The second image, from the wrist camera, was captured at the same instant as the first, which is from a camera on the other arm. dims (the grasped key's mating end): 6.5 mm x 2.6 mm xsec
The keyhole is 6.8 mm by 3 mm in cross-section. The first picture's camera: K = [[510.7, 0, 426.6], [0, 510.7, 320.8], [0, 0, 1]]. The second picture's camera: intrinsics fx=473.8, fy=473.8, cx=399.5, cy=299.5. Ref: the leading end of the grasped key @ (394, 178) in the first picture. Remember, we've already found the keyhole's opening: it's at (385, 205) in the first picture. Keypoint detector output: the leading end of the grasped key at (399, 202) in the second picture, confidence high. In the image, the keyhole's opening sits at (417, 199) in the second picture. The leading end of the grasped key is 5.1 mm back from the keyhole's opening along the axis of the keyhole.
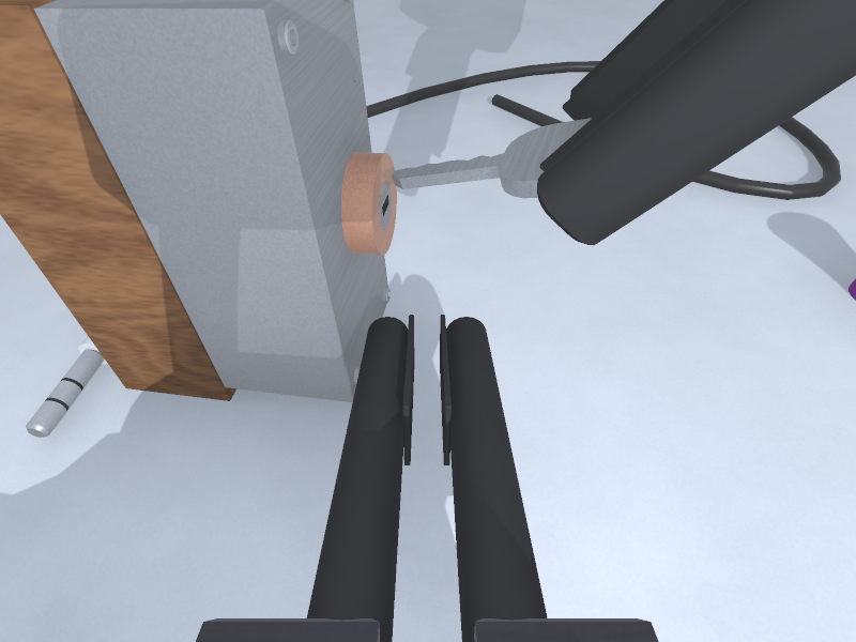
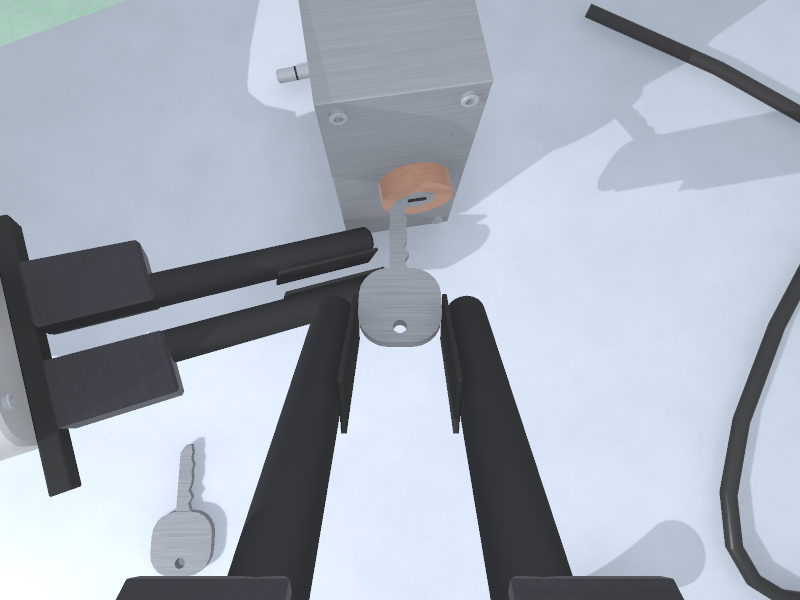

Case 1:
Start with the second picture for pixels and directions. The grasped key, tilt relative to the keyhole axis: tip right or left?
Right
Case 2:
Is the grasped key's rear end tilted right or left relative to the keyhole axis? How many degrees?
Left, 8°
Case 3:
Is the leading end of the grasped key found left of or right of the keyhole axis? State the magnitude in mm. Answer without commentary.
Left, 6 mm
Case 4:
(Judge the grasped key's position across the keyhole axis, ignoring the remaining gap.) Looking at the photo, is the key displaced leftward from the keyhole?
Yes
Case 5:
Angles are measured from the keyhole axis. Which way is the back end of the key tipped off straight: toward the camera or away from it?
The back end is tipped toward the camera.
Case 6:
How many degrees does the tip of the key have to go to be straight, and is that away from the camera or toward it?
17°, toward the camera
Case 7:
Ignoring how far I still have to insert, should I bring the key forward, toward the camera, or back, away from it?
I should bring it back.
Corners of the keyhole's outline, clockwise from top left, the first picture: (387, 193), (389, 203), (383, 217), (381, 207)
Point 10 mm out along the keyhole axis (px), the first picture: (423, 207)
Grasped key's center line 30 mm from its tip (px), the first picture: (522, 161)
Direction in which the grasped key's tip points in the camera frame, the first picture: [-0.90, -0.01, 0.44]
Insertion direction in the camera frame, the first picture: [-0.98, -0.09, 0.15]
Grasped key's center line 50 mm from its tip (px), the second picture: (399, 344)
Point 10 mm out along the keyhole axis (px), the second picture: (422, 225)
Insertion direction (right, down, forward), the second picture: [-0.16, -0.97, 0.20]
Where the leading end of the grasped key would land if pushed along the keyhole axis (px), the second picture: (397, 188)
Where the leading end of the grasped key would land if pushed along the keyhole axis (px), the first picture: (373, 177)
